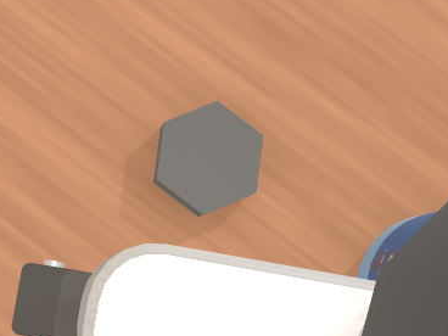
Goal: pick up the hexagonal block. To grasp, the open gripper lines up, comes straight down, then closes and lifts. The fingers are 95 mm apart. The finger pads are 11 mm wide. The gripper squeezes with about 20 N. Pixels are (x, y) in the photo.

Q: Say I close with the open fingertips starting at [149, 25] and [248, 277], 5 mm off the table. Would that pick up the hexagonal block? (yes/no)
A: yes
